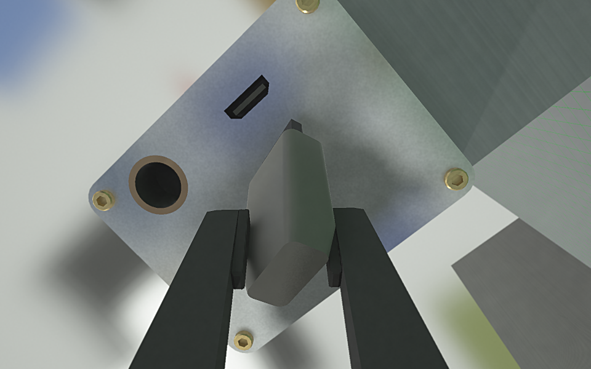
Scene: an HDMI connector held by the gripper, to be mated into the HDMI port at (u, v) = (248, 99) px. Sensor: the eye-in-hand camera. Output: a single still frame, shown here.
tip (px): (284,145)
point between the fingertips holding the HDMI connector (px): (285,215)
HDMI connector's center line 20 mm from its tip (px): (285,198)
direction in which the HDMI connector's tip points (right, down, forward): [-0.03, -0.60, 0.80]

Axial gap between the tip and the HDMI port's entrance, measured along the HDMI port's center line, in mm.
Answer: Unclear when looking along the axis: about 9 to 21 mm. A side view would help.
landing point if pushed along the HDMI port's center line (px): (289,137)
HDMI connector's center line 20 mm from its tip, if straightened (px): (272,161)
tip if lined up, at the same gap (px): (237,101)

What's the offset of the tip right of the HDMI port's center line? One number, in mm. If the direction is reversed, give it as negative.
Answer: +11

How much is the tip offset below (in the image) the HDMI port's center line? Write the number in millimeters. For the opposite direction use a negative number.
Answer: +10

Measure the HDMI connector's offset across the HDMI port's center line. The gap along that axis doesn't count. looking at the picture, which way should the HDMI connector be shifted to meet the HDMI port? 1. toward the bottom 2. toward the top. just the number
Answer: 2

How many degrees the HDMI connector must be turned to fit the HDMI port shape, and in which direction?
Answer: 16.7° clockwise

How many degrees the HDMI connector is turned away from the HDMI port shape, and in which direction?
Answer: 16.7° counterclockwise

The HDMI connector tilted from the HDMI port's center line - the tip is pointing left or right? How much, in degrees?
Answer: left, 6.0°

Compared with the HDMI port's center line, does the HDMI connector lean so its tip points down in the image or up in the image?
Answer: up

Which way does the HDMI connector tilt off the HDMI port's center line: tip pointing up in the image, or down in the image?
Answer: up
